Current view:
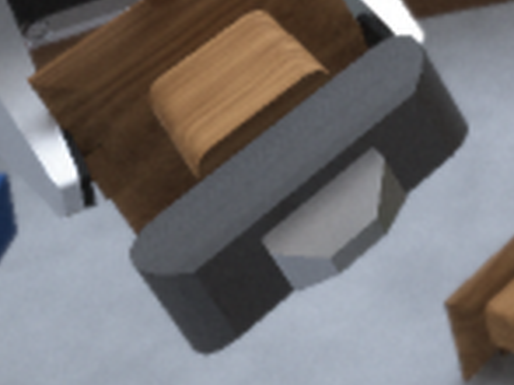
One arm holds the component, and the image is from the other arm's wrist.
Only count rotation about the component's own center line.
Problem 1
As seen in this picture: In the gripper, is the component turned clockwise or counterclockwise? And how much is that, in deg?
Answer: 19° counterclockwise
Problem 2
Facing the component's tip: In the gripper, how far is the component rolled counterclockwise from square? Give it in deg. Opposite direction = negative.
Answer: 19
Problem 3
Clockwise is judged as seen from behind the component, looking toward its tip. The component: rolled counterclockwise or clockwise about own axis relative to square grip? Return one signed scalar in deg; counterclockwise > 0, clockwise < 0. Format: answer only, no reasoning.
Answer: -19
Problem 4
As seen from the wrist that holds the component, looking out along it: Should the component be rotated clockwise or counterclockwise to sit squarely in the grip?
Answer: counterclockwise
